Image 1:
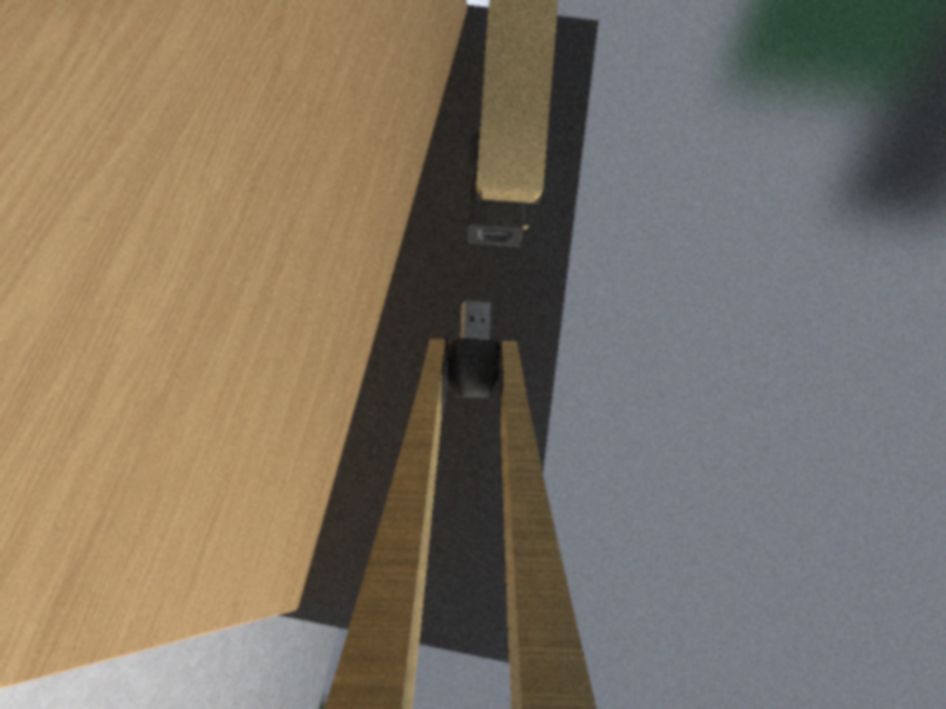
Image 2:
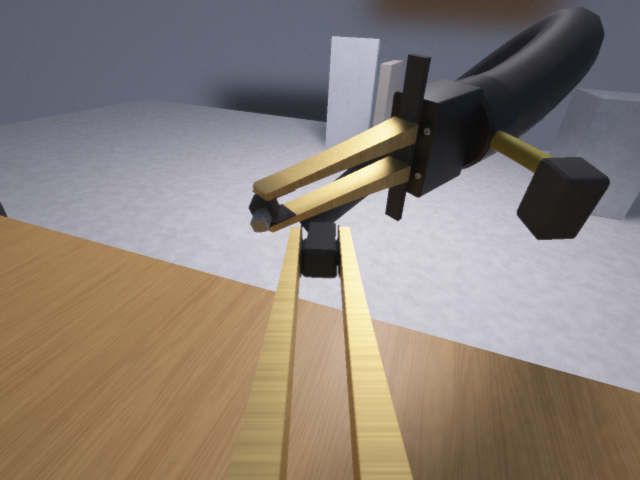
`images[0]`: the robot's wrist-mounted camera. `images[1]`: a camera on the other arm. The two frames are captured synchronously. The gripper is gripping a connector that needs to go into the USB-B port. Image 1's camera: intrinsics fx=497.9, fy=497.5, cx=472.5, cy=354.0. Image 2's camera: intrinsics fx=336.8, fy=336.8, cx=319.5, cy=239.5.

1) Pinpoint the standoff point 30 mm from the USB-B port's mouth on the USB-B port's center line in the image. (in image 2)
(325, 202)
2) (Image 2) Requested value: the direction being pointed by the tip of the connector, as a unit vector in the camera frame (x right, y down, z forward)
[-0.07, 0.63, -0.77]
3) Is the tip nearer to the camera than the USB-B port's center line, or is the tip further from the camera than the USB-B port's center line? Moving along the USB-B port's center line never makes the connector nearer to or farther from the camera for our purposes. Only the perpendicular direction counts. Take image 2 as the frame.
further
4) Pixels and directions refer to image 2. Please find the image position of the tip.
(258, 226)
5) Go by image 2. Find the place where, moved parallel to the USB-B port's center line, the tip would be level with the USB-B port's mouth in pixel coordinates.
(254, 238)
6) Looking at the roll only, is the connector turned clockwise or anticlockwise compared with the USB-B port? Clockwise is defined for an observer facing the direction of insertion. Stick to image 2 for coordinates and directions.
clockwise
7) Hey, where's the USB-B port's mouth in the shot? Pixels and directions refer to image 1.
(494, 236)
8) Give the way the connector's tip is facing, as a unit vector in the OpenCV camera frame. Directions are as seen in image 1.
[0.03, -0.99, 0.13]
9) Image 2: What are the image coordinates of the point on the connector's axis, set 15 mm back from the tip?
(263, 210)
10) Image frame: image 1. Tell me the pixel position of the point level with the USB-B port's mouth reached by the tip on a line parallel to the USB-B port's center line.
(476, 274)
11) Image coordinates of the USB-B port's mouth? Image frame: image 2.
(322, 234)
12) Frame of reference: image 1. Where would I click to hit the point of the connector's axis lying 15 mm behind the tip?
(473, 350)
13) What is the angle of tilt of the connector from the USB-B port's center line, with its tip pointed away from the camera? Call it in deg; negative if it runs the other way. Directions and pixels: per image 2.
2
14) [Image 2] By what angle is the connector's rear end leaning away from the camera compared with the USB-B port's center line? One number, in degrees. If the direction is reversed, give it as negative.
-2
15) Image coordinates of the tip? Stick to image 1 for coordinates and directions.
(474, 304)
